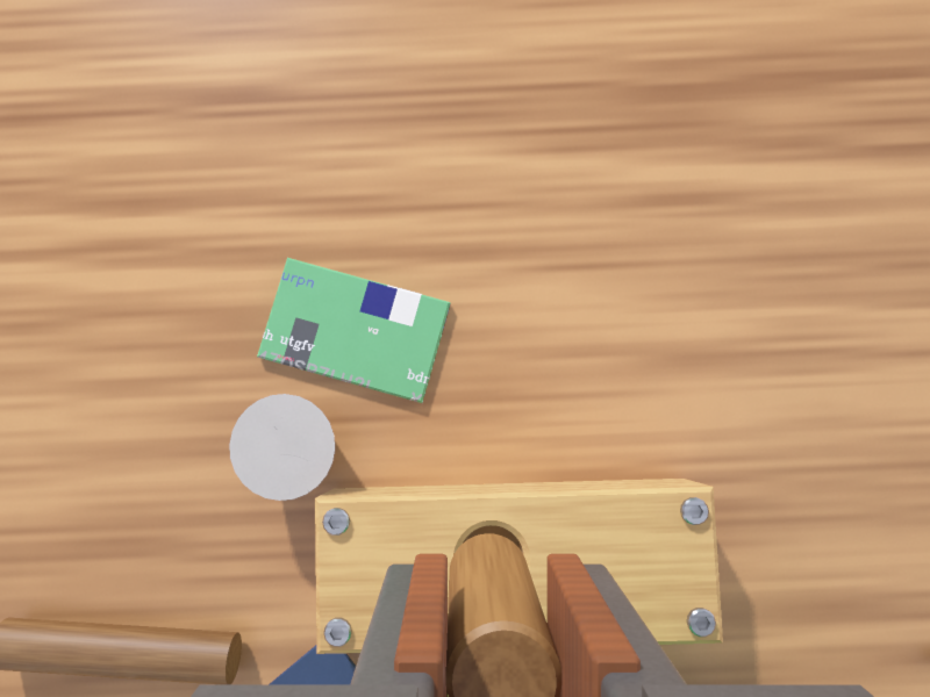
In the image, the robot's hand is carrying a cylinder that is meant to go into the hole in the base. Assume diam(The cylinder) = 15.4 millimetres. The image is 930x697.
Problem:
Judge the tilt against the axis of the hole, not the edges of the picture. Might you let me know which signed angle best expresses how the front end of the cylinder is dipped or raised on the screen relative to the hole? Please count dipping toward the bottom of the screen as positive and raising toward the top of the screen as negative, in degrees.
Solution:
-5.4°

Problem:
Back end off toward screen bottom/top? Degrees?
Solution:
Toward screen bottom, 5.4°

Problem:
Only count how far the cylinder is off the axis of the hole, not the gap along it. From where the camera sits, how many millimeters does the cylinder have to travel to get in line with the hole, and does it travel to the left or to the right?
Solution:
1.8 mm, to the right

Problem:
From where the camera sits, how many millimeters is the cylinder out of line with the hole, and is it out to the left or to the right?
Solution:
1.8 mm, to the left

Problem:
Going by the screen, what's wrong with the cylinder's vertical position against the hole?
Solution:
It's high
